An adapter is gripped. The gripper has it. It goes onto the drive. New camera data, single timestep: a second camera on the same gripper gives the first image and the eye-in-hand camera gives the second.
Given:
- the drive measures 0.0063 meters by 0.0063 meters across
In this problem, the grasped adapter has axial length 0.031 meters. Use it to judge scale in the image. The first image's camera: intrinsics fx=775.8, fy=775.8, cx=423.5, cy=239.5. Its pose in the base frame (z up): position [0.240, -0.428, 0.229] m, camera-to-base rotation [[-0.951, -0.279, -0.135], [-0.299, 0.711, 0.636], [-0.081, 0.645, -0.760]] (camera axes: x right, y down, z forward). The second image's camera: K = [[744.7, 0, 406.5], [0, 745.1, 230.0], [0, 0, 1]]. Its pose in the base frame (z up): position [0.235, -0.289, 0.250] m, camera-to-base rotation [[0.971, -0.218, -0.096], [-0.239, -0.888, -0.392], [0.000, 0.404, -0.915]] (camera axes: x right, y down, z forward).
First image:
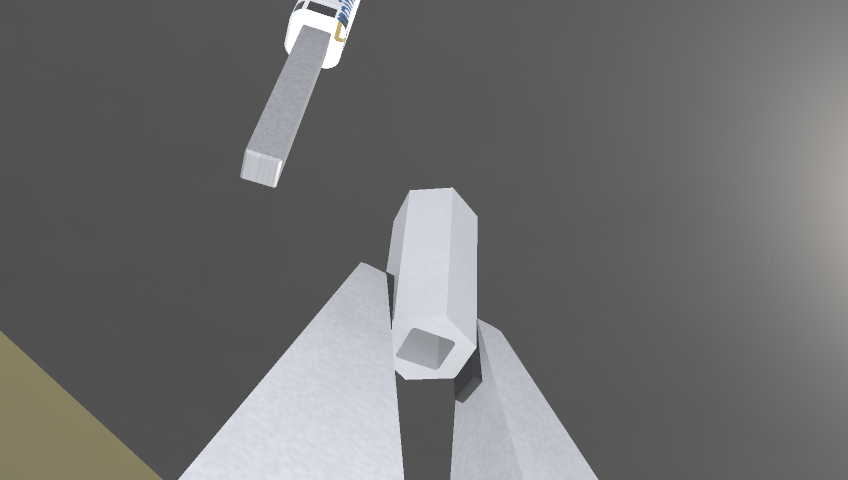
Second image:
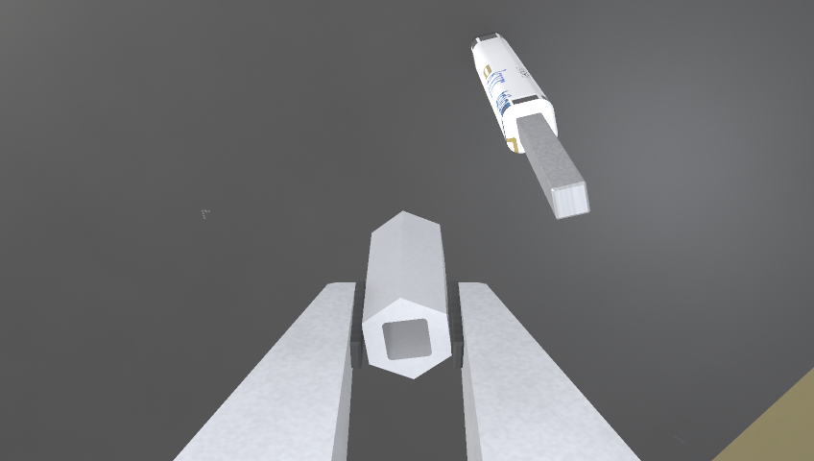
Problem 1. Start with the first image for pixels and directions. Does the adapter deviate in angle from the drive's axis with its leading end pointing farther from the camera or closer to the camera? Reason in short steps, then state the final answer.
If it were straight, the adapter would be seen about 39° from end-on
It's seen about 37° from end-on
Its rear end leans 39 - 37 = 2° closer to the camera, so its leading end points farther from the camera
Answer: Farther
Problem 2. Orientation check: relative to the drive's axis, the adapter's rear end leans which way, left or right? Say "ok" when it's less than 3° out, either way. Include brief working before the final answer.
Leading end at (435, 217)
30 mm back along its center line: (425, 344)
If it were straight, that would be at (420, 347)
The difference has a component of 3.4 px right
At about 6.88 px/mm, that's 3.4 / 6.88 = 0.5 mm
Its rear end leans asin(0.5 / 30) = 1° that way, so its leading end points left
Answer: ok
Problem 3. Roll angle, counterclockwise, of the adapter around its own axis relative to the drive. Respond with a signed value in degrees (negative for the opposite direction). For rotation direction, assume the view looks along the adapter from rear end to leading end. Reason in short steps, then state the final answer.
Across its leading end, its midline runs from (401, 204) to (468, 230)
Matched to the drive, that would run from (400, 207) to (469, 227)
So it's rolled about 6° clockwise
Answer: -6
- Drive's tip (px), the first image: (260, 170)
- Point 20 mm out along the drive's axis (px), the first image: (228, 247)
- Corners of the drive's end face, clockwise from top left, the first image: (247, 153), (278, 162), (272, 187), (242, 178)
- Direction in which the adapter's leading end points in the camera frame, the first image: [0.06, -0.63, 0.78]
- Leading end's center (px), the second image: (408, 245)
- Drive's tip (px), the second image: (571, 201)
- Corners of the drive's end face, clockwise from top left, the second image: (554, 191), (583, 184), (588, 211), (559, 218)
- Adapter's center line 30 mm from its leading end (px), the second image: (407, 335)
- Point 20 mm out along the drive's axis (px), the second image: (596, 248)
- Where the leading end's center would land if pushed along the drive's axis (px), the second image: (408, 244)
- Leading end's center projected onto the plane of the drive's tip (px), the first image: (435, 216)
